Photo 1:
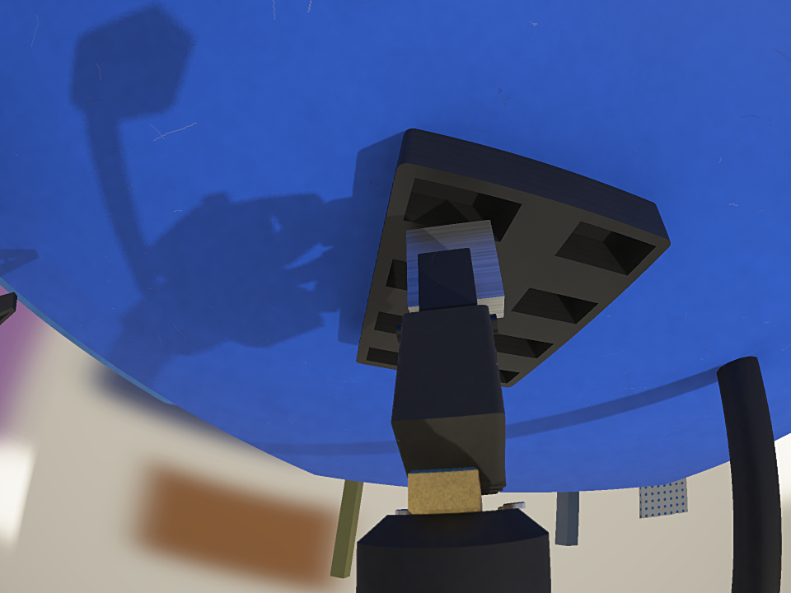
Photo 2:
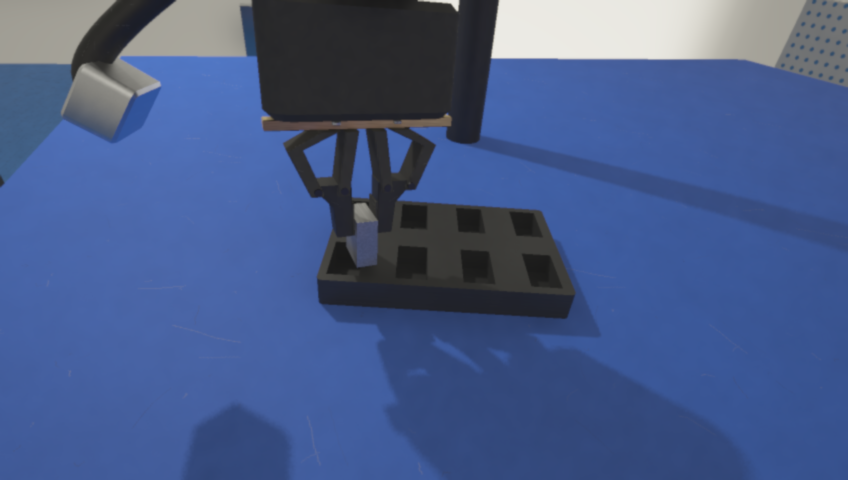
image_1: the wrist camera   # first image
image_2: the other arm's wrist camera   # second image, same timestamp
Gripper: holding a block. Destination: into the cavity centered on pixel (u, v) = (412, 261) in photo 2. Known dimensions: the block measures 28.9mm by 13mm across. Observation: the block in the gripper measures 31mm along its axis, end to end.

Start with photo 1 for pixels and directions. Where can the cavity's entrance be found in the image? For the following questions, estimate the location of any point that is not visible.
(431, 281)

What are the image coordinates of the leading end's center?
(449, 236)

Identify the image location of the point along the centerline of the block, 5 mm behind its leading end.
(451, 247)

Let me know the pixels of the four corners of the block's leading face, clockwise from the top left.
(406, 230), (490, 219), (491, 243), (412, 253)

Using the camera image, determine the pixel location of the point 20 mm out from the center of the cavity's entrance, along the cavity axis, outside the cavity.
(427, 322)

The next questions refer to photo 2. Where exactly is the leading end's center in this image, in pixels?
(361, 255)

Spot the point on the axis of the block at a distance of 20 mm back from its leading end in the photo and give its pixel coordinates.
(361, 227)

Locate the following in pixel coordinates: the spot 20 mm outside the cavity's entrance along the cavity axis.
(414, 236)

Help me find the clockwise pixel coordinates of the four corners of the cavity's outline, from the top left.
(398, 245), (427, 247), (427, 280), (395, 278)

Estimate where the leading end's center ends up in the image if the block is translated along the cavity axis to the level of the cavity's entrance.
(361, 259)

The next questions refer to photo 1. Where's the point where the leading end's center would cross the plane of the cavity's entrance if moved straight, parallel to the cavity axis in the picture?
(450, 229)

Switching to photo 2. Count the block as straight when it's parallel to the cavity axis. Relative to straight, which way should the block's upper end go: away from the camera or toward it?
Its upper end should go toward the camera.

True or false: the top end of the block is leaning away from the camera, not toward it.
True

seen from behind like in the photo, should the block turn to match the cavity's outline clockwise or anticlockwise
clockwise

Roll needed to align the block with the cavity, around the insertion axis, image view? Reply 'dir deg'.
cw 21.7

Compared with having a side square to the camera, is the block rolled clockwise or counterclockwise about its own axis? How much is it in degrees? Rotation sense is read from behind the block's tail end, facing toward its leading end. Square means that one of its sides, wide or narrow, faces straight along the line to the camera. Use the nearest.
14.6 degrees counterclockwise

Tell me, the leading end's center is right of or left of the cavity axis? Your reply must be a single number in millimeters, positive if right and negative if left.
-33.7

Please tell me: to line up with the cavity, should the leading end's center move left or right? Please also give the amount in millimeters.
33.7 mm right

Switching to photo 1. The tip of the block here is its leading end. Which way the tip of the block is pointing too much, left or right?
It points too much to the left.

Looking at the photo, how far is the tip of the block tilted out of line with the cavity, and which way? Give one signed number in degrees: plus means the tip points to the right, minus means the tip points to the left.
-6.9°
